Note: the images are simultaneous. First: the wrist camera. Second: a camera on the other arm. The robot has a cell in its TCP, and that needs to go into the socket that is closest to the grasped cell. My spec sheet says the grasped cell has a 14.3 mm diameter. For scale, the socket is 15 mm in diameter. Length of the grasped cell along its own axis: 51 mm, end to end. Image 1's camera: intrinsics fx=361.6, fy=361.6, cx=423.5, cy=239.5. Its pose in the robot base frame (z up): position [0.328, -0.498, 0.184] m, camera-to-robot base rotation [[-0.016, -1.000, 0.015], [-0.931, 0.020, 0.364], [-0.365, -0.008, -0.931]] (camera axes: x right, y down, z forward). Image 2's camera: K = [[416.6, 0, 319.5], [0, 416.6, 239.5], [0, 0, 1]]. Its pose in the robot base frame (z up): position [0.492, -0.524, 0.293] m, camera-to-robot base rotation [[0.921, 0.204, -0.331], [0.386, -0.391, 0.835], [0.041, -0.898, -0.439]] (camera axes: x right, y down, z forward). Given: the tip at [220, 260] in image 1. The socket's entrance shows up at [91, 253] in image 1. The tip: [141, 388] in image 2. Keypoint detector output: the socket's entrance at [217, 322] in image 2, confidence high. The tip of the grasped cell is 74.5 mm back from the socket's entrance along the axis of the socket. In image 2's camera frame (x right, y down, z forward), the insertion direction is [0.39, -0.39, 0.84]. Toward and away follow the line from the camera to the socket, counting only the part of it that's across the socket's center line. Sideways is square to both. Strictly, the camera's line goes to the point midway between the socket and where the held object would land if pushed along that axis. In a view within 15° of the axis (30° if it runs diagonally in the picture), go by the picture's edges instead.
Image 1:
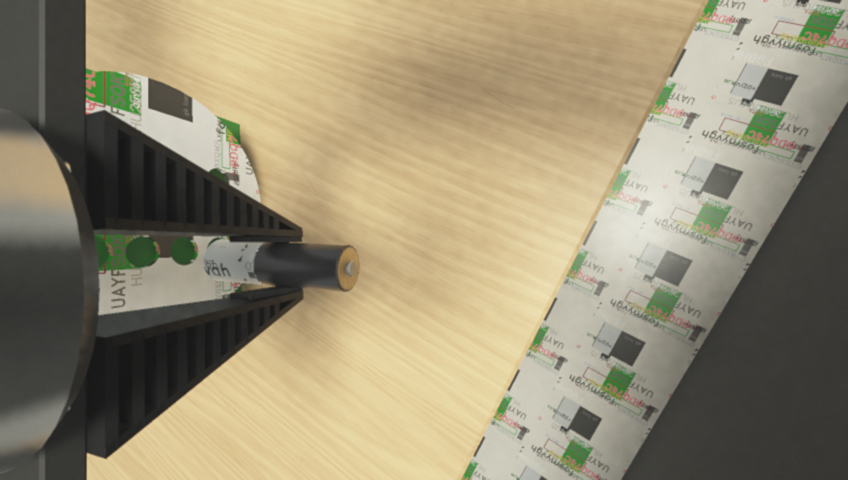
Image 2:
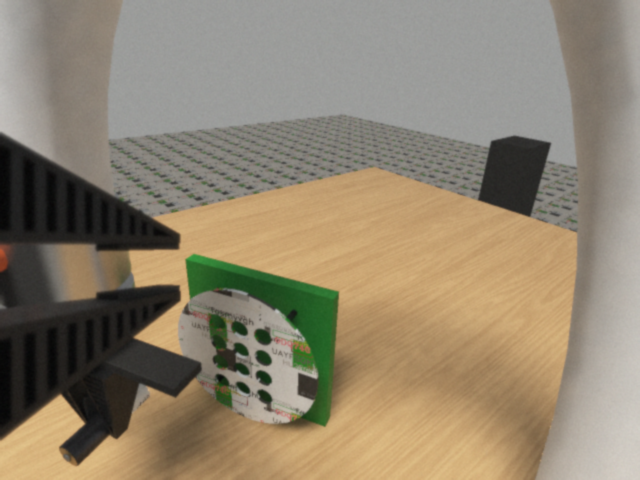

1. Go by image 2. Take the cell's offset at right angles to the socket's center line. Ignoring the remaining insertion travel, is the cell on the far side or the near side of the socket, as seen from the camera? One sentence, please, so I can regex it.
It is on the far side.
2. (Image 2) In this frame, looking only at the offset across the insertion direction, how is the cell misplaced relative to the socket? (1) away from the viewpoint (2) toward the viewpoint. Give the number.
1
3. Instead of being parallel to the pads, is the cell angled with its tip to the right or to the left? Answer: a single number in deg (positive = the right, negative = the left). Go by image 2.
3
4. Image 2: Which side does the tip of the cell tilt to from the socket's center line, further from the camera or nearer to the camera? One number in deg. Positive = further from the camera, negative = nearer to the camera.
-5
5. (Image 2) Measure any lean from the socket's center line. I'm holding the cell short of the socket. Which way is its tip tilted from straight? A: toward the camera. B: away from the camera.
A
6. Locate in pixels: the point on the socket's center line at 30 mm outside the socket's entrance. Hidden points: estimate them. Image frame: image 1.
[137, 252]
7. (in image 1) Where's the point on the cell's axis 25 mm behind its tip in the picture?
[280, 263]
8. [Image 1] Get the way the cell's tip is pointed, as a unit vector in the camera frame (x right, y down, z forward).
[-0.95, -0.03, 0.30]
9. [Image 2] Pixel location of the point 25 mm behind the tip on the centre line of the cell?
[107, 419]
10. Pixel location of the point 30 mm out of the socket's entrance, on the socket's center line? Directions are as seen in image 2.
[191, 346]
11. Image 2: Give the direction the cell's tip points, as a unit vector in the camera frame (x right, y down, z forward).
[0.44, -0.44, 0.78]
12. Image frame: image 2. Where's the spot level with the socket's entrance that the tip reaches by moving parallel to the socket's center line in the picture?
[213, 321]
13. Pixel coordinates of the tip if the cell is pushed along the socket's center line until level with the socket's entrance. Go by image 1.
[92, 260]
